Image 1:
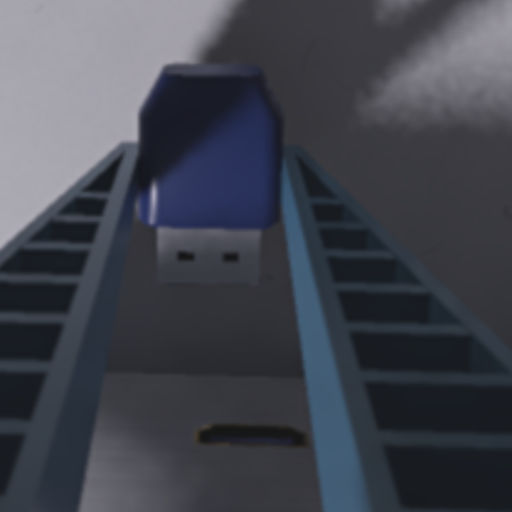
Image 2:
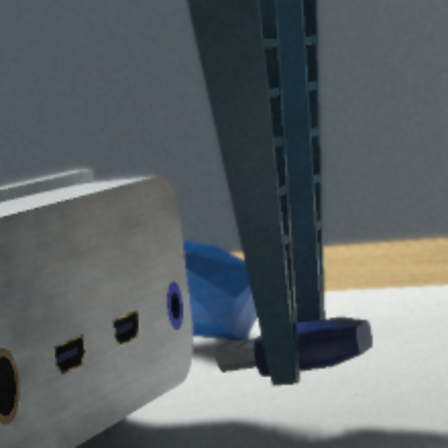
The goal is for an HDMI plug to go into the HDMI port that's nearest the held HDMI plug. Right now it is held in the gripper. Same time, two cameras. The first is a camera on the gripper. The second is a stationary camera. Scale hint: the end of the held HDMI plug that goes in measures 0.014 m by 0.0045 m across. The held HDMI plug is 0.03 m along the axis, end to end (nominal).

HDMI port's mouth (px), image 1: [251, 435]
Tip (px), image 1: [207, 278]
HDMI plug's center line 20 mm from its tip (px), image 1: [210, 142]
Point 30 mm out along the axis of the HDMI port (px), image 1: [258, 223]
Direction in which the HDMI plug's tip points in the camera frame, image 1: [-0.01, 0.97, 0.25]
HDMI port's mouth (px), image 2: [126, 328]
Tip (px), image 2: [225, 357]
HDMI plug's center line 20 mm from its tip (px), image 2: [317, 344]
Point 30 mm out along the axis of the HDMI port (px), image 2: [264, 316]
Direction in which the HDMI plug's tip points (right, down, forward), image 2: [-0.95, 0.19, 0.23]
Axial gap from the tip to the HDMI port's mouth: 19 mm
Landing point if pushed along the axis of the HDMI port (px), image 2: [141, 365]
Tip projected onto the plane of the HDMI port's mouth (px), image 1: [205, 402]
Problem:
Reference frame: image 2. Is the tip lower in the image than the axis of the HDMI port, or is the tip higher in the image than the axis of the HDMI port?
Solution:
Lower
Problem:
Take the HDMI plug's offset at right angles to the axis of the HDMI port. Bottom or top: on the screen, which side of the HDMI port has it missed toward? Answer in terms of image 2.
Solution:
bottom
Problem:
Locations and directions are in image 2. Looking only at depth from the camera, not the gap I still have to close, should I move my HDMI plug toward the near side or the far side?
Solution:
Toward the near side.
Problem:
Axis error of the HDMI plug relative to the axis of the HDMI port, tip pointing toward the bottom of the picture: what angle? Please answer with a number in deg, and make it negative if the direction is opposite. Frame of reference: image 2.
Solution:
3
